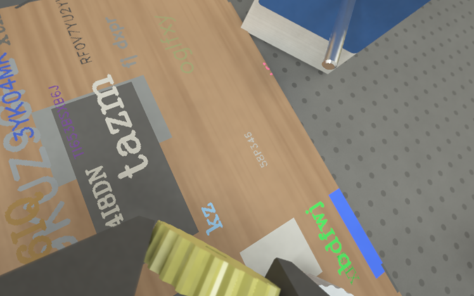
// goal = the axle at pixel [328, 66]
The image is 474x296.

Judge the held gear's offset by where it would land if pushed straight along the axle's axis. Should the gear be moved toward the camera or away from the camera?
away from the camera

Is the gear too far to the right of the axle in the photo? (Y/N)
N

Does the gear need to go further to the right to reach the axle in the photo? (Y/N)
Y

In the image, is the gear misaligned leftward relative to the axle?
Yes

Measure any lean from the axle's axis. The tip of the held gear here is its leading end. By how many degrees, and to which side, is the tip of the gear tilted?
2° to the right

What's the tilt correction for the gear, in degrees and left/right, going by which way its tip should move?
2° left

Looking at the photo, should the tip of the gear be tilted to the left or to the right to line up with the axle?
To the left.
